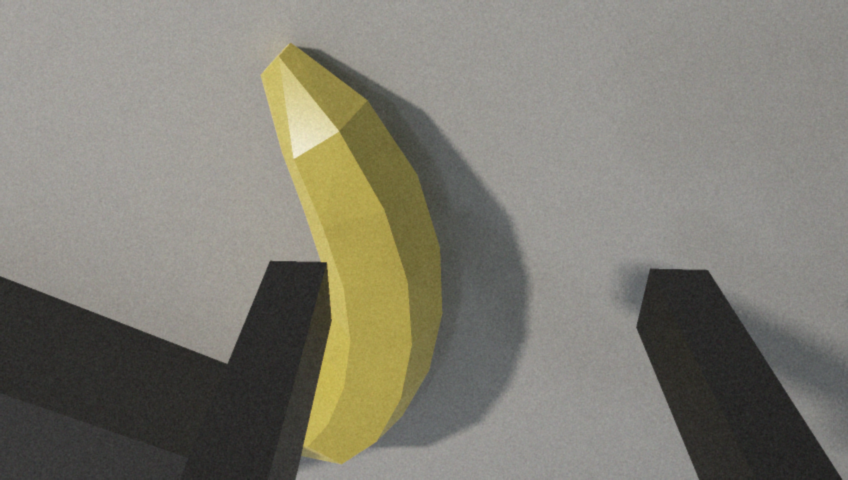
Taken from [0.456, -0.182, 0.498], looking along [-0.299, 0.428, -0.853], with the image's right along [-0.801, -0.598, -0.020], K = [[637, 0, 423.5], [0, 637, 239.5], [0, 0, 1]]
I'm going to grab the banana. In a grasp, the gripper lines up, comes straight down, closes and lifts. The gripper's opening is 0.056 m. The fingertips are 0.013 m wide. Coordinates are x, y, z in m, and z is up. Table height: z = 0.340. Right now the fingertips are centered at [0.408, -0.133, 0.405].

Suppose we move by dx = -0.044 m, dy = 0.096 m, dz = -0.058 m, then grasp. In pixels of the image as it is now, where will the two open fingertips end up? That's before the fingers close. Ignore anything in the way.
[312, 432] and [475, 436]

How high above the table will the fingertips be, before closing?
0.007 m

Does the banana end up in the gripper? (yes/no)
no

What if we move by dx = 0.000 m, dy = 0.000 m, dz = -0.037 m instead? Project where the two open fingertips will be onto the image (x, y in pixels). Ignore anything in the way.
[353, 194] and [597, 199]

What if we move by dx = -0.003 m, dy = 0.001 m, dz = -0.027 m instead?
[356, 226] and [613, 231]
